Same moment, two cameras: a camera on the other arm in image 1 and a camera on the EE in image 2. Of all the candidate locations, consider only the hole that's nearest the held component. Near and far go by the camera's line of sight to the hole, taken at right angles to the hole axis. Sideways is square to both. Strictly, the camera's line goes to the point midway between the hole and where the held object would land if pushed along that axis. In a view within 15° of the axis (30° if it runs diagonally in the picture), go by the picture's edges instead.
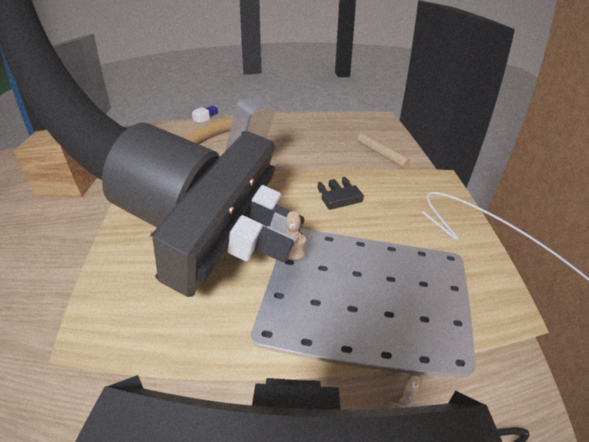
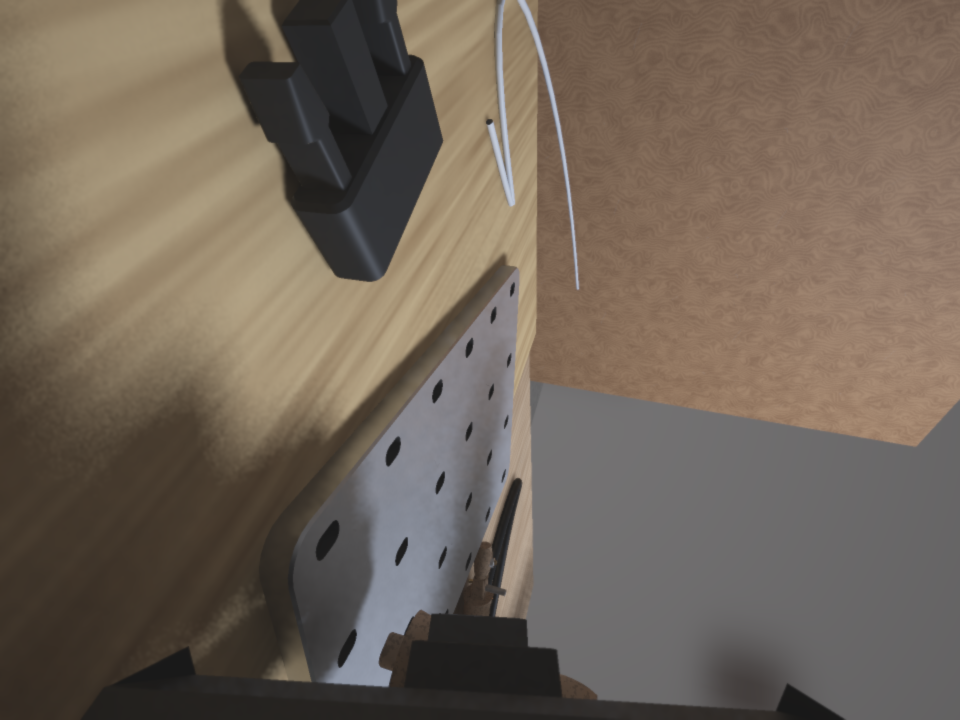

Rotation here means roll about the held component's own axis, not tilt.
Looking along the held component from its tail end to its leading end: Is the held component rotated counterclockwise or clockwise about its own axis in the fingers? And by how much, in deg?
counterclockwise, 14 degrees
